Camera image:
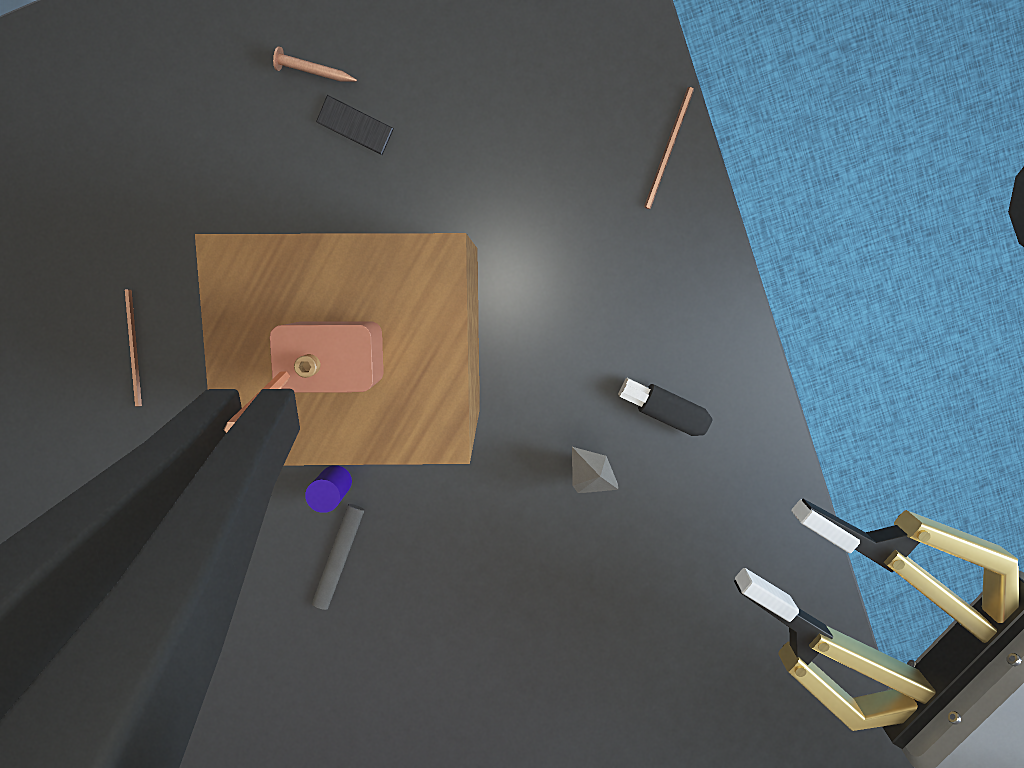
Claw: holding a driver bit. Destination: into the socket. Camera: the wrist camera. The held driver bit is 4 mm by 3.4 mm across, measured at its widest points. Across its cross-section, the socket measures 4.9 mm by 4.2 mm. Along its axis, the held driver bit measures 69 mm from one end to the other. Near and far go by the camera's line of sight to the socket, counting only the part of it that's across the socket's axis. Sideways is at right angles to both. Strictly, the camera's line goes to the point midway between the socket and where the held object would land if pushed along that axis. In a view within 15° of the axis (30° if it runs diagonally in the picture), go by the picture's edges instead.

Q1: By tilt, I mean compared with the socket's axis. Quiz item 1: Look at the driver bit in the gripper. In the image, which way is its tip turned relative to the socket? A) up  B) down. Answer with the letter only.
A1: A
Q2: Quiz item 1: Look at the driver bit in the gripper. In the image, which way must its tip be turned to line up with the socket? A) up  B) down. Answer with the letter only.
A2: B
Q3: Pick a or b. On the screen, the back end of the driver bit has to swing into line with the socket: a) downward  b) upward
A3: b
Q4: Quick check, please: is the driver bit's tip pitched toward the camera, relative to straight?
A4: No
